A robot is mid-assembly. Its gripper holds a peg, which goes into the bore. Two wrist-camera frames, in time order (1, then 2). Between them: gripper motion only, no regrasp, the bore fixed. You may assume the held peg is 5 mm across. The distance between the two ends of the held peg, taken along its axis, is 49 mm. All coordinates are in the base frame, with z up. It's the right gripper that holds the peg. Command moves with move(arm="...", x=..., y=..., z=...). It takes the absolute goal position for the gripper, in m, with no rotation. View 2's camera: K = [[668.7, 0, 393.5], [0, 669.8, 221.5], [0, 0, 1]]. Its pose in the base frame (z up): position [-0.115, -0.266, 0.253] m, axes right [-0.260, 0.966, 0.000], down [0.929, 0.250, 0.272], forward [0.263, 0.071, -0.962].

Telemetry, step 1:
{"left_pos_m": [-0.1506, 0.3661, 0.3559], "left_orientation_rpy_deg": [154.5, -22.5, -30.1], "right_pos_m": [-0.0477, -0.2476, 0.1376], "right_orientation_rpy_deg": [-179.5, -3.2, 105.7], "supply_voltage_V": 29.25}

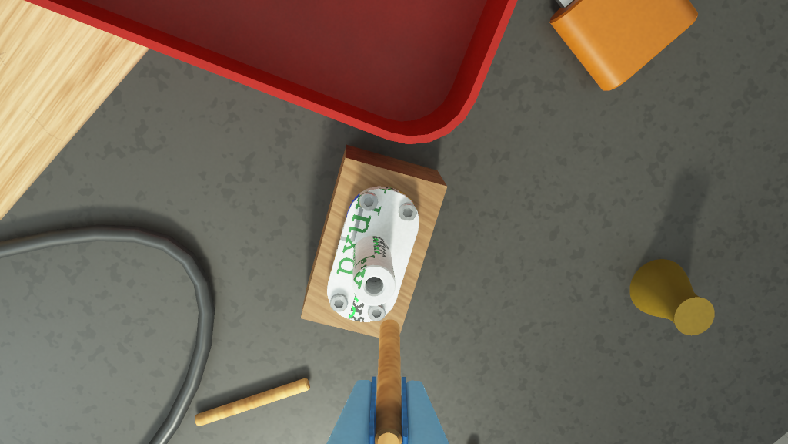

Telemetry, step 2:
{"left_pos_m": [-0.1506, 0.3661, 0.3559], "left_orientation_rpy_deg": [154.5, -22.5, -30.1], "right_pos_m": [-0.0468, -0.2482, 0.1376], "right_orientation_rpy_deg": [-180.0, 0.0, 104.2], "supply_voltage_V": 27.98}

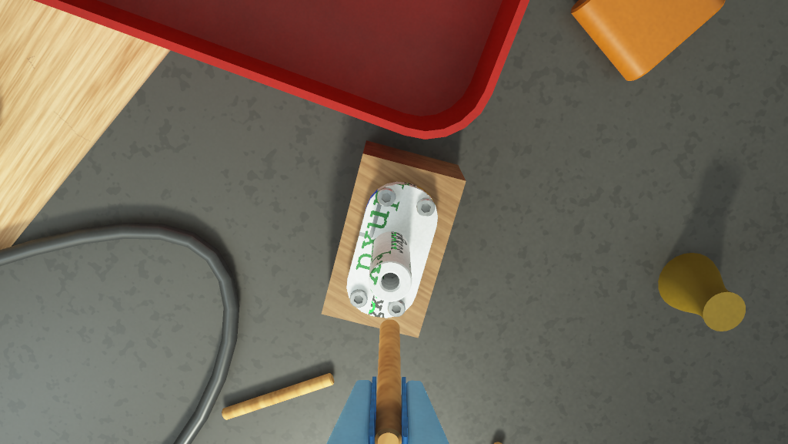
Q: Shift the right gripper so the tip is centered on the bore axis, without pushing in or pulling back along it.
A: move(arm="right", x=-0.0466, y=-0.2482, z=0.1376)
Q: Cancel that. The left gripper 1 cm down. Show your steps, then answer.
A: Now at [-0.1506, 0.3661, 0.3559]
Move by [0.0000, 0.0000, -0.0100]
x: -0.1506 + 0.0000 = -0.1506
y: 0.3661 + 0.0000 = 0.3661
z: 0.3559 - 0.0100 = 0.3459
Answer: move(arm="left", x=-0.1506, y=0.3661, z=0.3459)
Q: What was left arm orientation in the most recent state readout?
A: [154.5, -22.5, -30.1]
